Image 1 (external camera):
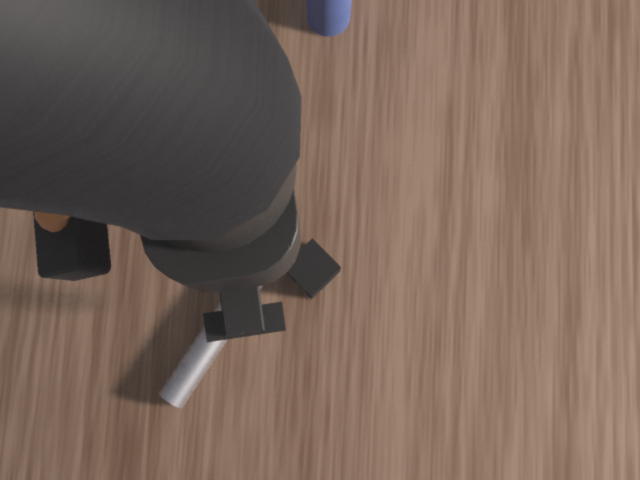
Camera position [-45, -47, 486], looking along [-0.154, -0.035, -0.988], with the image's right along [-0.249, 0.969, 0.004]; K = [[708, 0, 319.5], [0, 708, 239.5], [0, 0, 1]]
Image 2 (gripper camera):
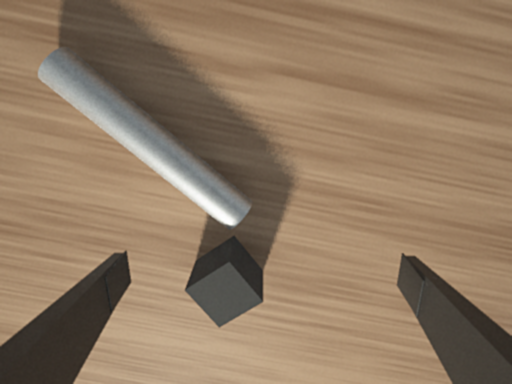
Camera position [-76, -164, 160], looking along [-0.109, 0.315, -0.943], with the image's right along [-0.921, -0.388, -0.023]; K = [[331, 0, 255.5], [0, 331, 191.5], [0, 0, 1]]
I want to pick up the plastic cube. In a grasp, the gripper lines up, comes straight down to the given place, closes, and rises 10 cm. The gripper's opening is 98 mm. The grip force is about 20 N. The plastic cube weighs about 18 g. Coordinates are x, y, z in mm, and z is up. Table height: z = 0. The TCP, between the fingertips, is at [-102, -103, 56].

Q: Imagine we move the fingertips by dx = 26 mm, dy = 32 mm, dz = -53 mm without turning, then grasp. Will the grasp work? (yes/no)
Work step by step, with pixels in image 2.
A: Open fingertips: [104, 243] and [286, 244]
Their height above the table: 3 mm
Way in: clear.
The fingers overlap it by 24 mm from their tips.
They meet a corner or a slope.
That's too steep for friction to hold.
Answer: no
